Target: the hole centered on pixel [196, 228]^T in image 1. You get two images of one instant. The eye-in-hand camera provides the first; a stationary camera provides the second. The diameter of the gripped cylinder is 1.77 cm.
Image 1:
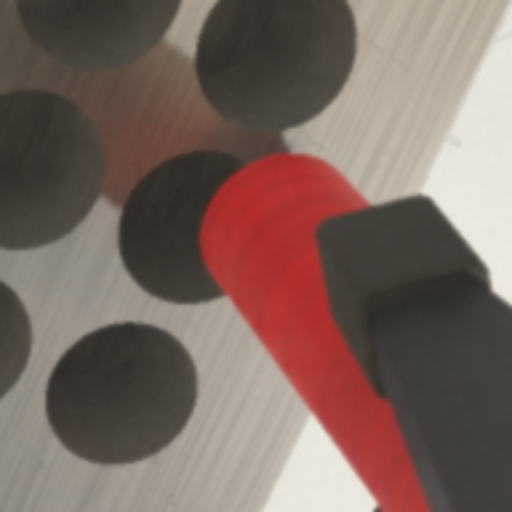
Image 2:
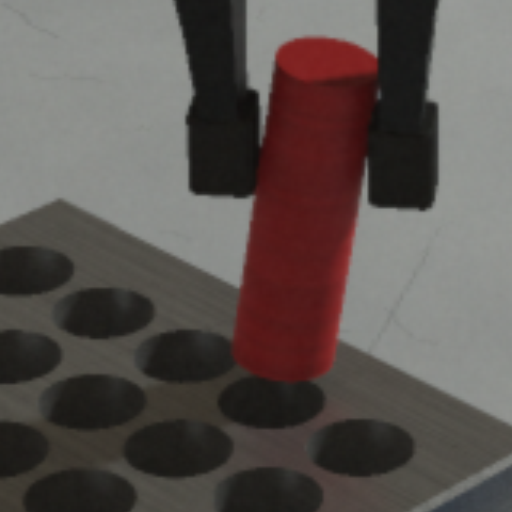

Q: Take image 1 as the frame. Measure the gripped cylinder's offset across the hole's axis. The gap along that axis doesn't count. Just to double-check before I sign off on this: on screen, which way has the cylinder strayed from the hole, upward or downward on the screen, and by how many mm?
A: Upward, 1.5 mm

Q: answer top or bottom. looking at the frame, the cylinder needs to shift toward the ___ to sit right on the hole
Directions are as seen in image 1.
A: bottom

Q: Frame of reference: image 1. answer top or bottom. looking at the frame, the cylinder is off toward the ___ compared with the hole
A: top

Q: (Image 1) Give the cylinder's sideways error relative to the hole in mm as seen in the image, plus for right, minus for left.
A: +7.6 mm

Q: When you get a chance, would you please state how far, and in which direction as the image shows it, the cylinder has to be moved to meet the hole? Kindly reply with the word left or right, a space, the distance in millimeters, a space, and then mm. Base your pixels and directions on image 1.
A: left 7.6 mm

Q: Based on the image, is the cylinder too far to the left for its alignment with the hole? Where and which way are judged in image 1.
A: No

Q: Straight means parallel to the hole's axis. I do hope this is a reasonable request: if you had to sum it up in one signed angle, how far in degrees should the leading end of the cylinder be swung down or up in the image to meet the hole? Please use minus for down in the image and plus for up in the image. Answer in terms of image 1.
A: -7.4°

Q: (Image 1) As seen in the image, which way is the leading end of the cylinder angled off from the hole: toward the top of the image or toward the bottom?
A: top

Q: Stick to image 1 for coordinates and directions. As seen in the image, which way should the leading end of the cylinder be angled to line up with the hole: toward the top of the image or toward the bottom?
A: bottom
